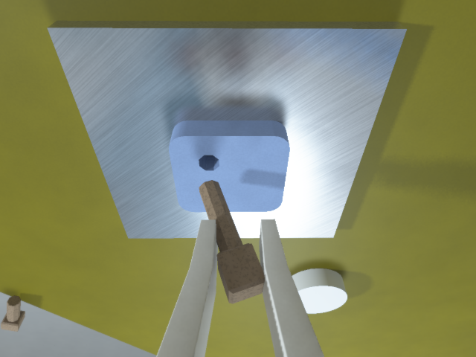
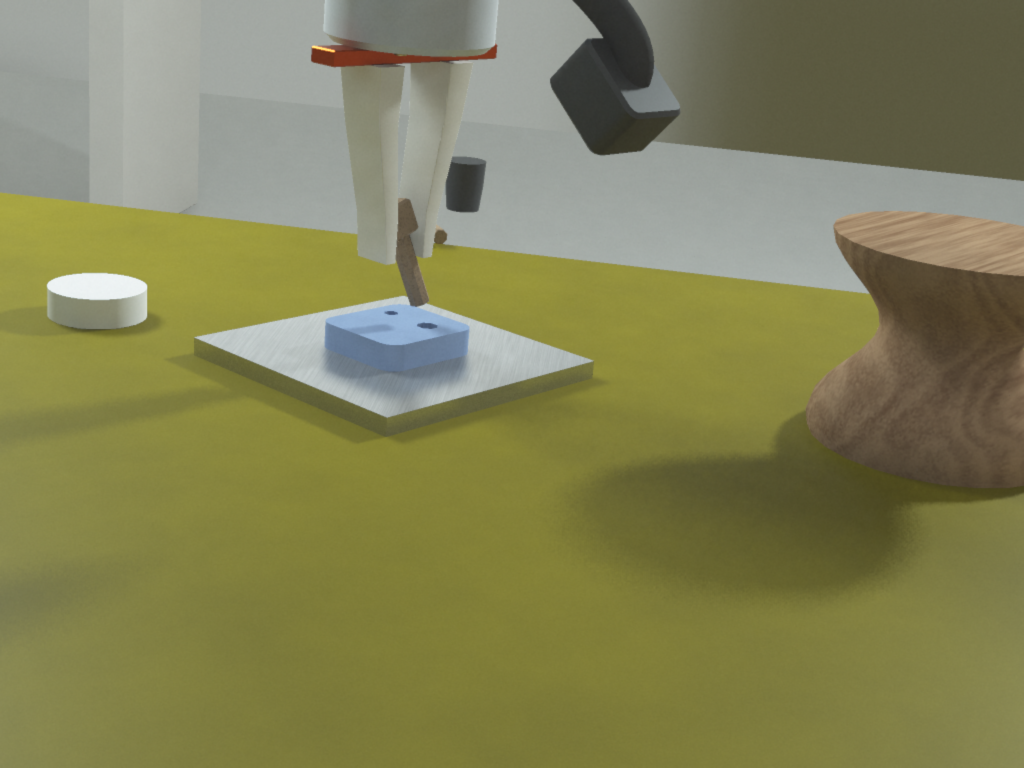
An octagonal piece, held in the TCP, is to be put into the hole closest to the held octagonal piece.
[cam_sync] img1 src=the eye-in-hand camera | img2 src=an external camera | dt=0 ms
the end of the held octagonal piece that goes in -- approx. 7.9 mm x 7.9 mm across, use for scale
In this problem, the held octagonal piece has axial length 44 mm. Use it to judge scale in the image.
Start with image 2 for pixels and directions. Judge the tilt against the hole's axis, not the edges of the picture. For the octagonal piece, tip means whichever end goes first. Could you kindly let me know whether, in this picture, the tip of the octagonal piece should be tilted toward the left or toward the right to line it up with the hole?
The tip should be tilted toward the left.
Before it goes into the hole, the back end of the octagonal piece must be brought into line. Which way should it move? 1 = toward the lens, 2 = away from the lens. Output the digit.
2
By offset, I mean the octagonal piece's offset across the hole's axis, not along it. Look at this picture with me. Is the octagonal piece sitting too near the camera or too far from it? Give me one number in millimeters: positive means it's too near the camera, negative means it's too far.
-3 mm
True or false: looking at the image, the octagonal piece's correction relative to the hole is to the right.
True
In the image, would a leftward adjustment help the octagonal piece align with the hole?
No
